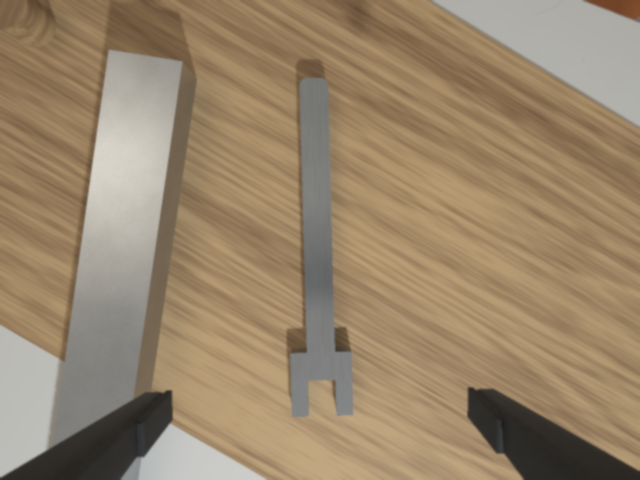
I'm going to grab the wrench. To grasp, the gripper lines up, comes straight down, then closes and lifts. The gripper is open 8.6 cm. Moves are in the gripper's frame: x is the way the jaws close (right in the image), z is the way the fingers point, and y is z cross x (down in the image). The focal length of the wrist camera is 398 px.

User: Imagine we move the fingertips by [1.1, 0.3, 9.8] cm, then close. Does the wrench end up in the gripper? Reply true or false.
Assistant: true
